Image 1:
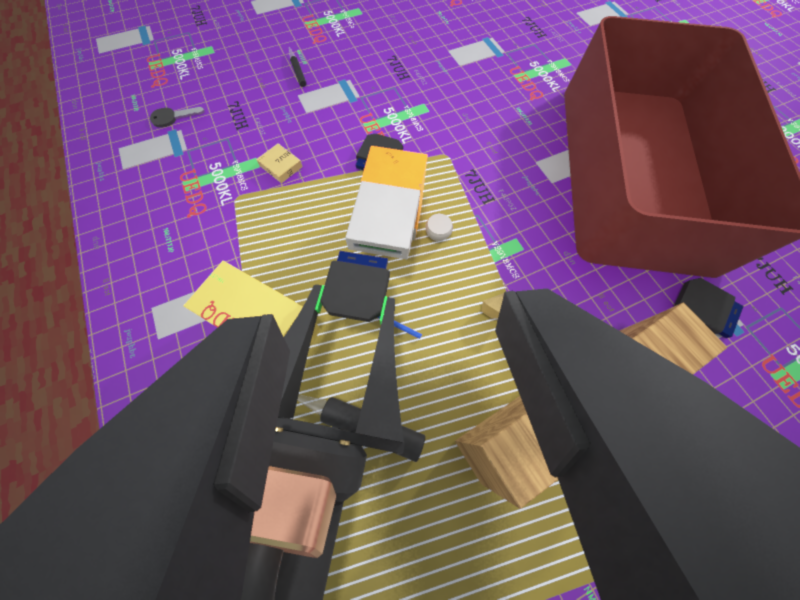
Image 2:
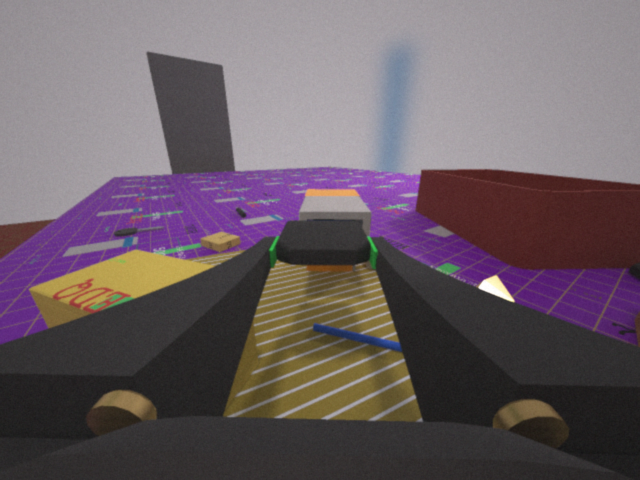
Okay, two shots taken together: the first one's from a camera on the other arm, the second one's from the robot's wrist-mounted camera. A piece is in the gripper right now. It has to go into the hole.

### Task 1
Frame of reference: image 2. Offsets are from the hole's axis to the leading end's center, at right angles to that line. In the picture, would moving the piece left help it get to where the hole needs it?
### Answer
No

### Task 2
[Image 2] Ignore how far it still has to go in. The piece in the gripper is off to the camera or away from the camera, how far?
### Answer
To the camera, 3 mm.

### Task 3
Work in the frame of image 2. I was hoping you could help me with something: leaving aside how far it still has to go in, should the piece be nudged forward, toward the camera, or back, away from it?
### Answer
back

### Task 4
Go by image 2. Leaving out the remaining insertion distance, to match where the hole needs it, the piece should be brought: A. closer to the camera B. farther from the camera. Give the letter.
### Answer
B
